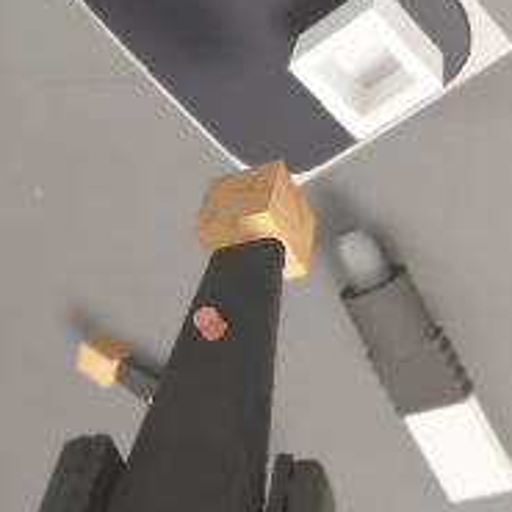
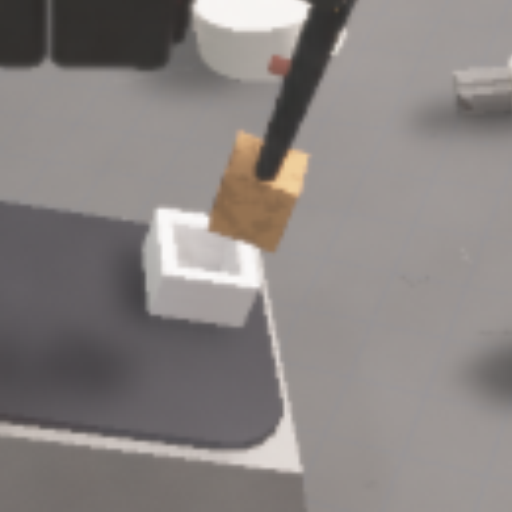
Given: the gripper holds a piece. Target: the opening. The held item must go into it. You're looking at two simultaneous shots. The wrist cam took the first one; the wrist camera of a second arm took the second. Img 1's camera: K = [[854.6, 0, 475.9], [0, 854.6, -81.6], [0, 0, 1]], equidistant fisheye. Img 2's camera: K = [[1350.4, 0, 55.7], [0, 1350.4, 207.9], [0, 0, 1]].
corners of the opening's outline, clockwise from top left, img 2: (172, 220), (234, 229), (242, 274), (178, 264)
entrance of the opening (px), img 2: (207, 246)
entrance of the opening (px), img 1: (365, 77)
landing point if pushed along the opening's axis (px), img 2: (209, 309)
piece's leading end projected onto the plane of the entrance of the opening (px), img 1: (286, 120)
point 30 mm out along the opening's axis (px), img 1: (344, 196)
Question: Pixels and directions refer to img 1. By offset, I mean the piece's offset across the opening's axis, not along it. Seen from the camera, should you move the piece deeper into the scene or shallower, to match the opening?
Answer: Shallower
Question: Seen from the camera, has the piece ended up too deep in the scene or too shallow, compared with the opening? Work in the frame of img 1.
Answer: Too deep
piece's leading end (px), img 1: (263, 197)
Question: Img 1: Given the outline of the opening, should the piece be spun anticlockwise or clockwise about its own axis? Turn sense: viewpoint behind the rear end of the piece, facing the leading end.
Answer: anticlockwise
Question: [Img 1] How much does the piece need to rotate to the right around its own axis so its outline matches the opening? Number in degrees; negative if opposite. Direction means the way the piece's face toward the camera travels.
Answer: -17
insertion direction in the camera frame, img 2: [-0.21, 0.74, 0.64]
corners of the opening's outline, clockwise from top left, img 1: (312, 70), (369, 30), (417, 83), (360, 120)
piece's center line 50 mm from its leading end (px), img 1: (190, 485)
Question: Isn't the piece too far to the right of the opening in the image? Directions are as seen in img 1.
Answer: No
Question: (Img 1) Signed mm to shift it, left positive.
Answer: -11 mm
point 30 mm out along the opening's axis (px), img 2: (258, 116)
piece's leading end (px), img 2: (245, 222)
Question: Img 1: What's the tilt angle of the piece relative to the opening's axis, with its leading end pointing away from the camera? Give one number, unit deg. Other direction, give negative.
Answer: 1
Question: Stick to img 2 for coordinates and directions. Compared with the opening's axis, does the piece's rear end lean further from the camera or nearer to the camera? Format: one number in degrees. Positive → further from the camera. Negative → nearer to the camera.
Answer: 1
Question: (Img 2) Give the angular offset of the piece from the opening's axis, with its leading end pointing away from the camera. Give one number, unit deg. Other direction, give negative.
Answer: -1
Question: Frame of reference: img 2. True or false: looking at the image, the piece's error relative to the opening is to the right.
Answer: True
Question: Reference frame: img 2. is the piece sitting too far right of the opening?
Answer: yes
